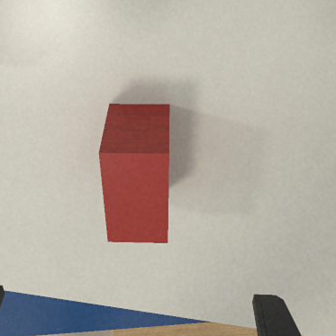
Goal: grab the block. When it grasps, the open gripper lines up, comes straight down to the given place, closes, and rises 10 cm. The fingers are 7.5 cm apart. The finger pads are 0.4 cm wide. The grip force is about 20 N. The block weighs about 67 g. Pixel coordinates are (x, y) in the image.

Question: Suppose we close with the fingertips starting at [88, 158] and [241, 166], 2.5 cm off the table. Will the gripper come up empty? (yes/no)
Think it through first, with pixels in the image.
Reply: Way in: clear.
The fingers overlap it by 1.7 cm from their tips.
Width at the pads: 3.1 cm
Once gripped, the pads press on it about 5° from head-on.
Weight: about 67 g
Center of mass: [138, 173], 1.1 cm horizontally from the middle of where it's gripped
The pads can hold that.
Answer: no
